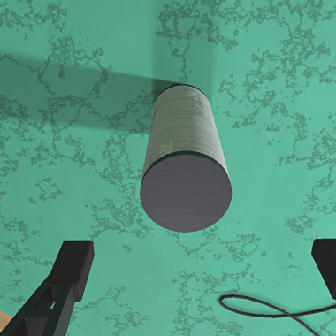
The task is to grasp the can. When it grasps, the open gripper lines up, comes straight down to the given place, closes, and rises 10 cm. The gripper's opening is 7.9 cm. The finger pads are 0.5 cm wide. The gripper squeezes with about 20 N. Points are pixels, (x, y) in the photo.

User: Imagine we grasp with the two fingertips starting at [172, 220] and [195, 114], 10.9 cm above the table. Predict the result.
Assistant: It's held firmly, and lifts cleanly.
